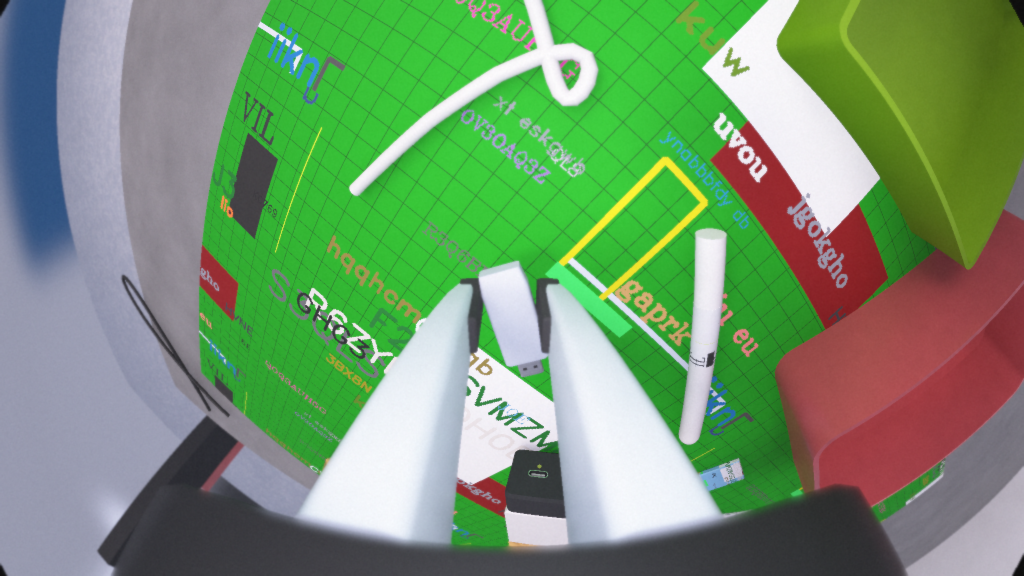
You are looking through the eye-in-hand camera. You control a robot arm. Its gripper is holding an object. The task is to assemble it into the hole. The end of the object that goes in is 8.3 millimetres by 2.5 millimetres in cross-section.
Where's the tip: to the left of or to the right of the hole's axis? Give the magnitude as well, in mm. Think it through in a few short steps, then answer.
Tip at [532, 373], hole at [538, 473]
Gap along the axis ≈ 73.1 mm
Pushed straight in, it lands at [534, 483]
Its miss has a component of 3.7 px to the left
Scale that way ≈ 2.06 px/mm
Offset = 3.7 / 2.06 = 1.8 mm
Answer: Left, 1.8 mm
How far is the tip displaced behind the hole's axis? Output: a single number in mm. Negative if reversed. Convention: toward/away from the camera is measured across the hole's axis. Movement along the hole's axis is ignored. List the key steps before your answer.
Tip at [532, 373], hole at [538, 473]
Gap along the axis ≈ 73.1 mm
Pushed straight in, it lands at [534, 483]
Its miss has a component of 9.6 px toward the viewer
Scale that way ≈ 1.67 px/mm
Offset = 9.6 / 1.67 = 5.7 mm
Answer: -5.7
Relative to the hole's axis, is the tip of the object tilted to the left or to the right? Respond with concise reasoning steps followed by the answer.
Tip at [532, 373]
30 mm back along its center line: [507, 296]
If it were straight, that would be at [530, 297]
The difference has a component of 22.9 px to the left
At about 3.31 px/mm, that's 22.9 / 3.31 = 6.9 mm
Its tail end leans asin(6.9 / 30) = 13° that way, so its tip points to the right
Answer: Right
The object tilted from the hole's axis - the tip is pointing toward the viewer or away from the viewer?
Toward
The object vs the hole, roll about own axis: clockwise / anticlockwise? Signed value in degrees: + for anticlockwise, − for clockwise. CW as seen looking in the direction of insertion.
12
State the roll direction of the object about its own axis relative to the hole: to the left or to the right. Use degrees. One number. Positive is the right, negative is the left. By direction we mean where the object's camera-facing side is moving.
12
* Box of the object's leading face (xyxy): [521, 369, 544, 377]
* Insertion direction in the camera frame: [0.06, 0.88, 0.47]
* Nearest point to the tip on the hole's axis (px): [537, 362]
